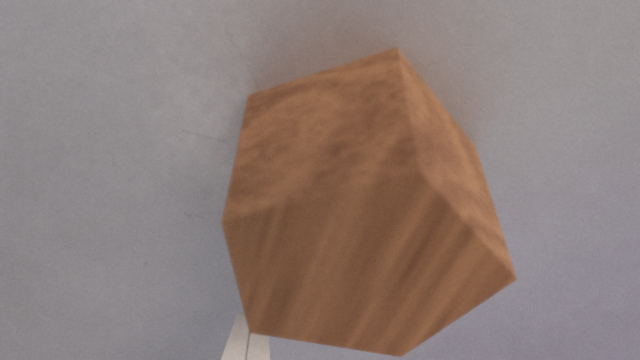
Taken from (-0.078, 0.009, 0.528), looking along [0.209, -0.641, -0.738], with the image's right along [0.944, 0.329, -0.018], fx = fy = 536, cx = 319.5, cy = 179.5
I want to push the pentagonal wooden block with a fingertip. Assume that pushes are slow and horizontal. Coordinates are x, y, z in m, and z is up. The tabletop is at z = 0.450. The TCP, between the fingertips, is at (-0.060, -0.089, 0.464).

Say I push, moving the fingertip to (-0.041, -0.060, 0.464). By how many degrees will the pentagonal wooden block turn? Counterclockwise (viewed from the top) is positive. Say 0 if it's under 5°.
26

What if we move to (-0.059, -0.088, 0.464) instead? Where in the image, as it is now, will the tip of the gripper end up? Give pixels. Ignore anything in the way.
(259, 315)

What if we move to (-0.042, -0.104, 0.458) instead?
(315, 345)

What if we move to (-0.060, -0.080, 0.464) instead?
(265, 294)

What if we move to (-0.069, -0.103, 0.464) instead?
(201, 341)
